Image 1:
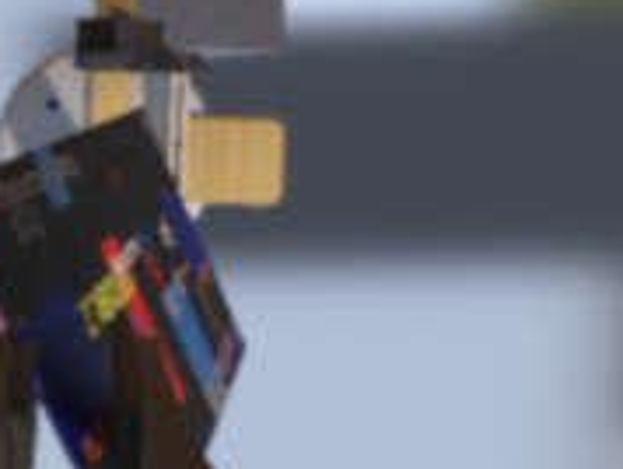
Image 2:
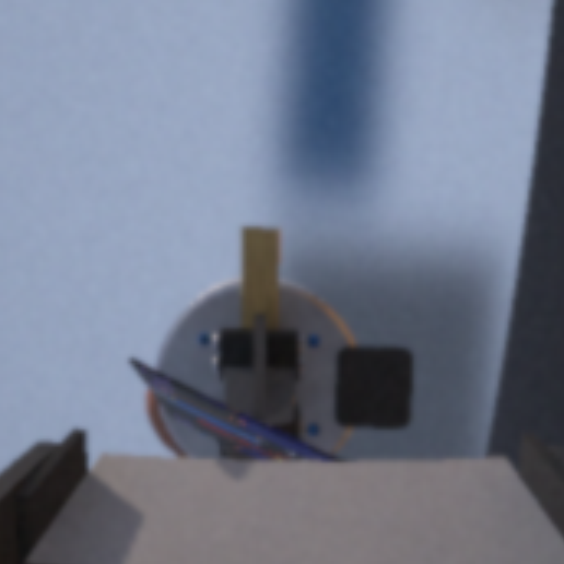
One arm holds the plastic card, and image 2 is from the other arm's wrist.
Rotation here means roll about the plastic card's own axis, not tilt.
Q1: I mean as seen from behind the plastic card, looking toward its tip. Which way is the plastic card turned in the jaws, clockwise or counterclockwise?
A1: Counterclockwise
